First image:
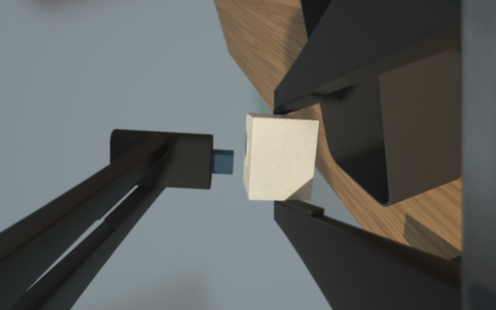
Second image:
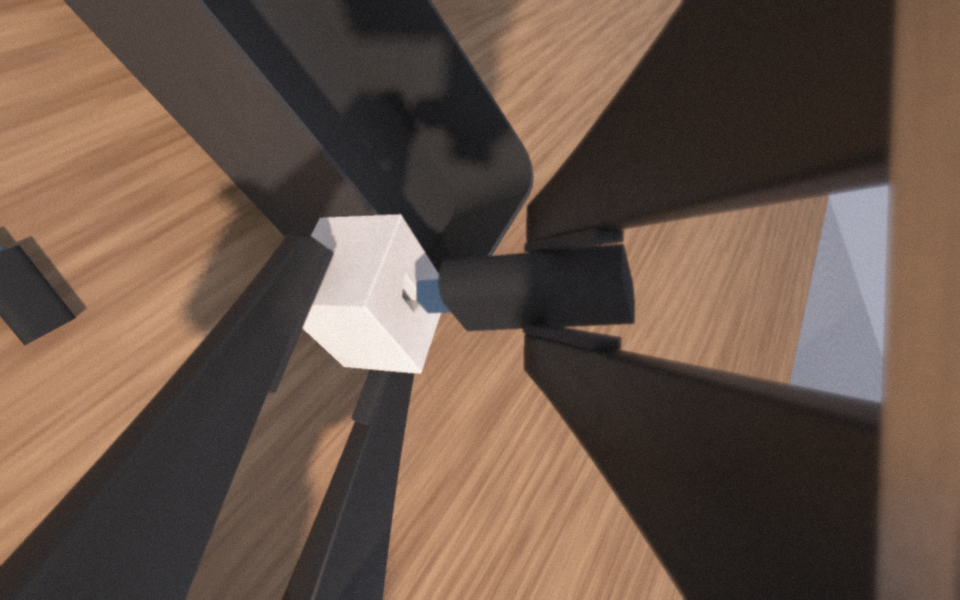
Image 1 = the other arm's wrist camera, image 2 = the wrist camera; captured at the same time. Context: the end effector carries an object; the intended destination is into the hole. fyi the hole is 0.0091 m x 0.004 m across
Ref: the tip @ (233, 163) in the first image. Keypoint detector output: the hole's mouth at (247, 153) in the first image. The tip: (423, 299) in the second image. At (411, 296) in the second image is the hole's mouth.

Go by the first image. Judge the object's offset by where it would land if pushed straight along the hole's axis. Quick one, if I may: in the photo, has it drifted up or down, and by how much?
Down, 3.4 mm
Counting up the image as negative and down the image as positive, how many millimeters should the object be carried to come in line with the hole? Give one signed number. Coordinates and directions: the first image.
-3.4 mm
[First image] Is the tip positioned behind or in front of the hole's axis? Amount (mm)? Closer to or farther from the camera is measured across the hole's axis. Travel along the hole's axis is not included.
in front, 1.9 mm
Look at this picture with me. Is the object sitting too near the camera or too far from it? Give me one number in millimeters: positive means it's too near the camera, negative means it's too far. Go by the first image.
+1.9 mm
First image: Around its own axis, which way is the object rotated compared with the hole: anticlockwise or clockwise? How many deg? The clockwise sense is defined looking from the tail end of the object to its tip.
anticlockwise, 6°
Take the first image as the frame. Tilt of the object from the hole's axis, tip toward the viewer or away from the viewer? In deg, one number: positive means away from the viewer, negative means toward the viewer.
-6
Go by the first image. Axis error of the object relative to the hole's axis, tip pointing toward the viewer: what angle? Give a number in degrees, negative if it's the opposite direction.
6
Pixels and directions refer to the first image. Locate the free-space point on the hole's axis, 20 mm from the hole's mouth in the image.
(187, 151)
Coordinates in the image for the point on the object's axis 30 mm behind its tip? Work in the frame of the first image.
(141, 158)
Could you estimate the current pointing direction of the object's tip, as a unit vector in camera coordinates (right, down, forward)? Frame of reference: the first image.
[1.00, 0.06, 0.01]
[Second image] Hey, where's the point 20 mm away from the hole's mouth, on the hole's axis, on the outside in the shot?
(504, 298)
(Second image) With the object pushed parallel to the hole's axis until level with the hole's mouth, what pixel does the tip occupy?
(401, 298)
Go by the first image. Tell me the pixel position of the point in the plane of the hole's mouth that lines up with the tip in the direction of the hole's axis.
(247, 163)
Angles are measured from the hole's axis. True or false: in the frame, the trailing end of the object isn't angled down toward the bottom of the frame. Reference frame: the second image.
True
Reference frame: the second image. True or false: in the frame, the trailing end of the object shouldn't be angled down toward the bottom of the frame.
False
